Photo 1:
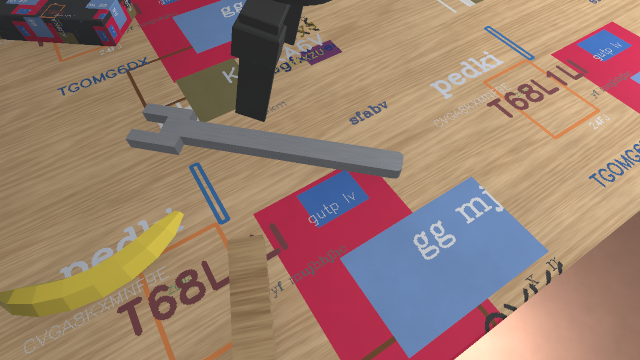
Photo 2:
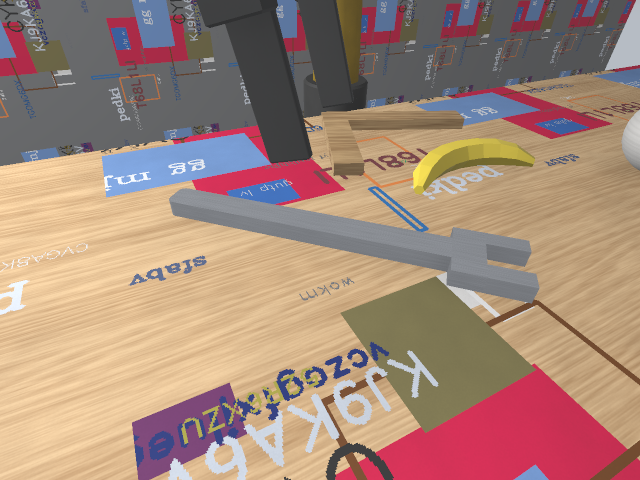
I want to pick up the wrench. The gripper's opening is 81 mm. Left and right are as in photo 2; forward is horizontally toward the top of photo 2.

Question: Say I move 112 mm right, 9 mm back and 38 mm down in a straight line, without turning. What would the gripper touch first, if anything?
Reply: Nothing
